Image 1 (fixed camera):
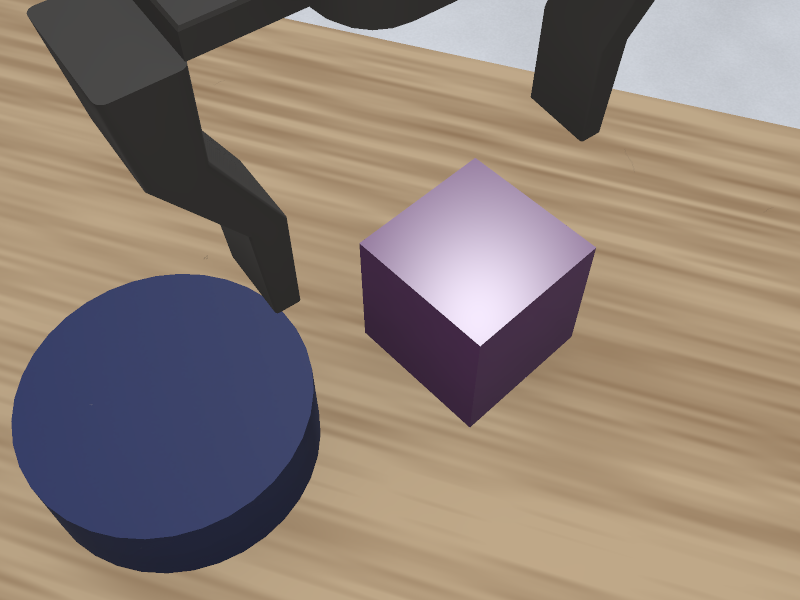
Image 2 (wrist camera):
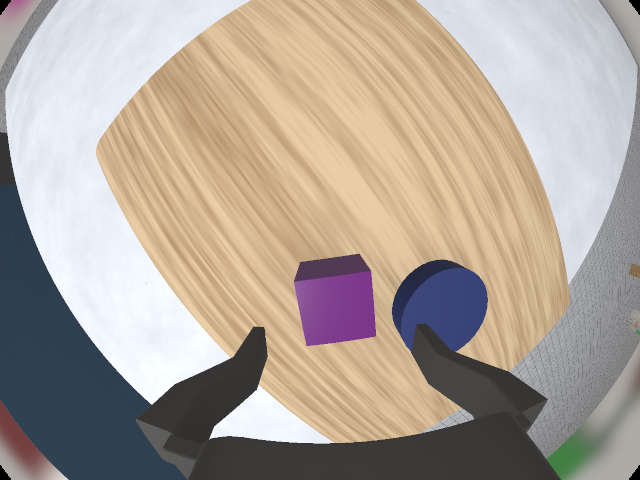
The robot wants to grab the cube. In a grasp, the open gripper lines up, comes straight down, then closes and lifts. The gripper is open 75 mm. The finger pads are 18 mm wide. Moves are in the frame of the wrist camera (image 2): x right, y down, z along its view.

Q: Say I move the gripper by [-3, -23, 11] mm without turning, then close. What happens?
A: It's held firmly, and lifts cleanly.

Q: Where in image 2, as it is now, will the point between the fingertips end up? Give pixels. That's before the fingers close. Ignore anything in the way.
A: [334, 293]

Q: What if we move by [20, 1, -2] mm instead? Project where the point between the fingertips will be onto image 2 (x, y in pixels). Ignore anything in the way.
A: [383, 345]

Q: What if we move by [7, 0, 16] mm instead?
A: [352, 332]
